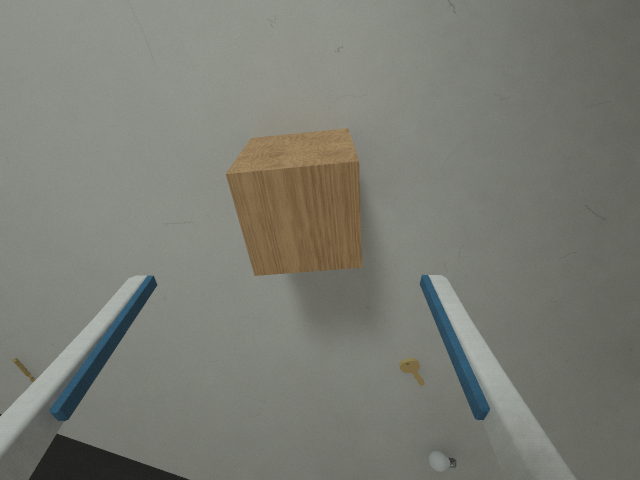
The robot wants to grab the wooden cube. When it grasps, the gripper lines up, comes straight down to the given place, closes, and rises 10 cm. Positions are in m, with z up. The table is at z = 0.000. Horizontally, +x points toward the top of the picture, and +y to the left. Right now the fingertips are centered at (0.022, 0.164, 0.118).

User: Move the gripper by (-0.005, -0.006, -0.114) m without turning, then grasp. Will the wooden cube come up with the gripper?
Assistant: Yes

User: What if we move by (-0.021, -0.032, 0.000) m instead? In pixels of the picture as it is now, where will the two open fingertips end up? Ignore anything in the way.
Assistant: (265, 323) and (499, 323)
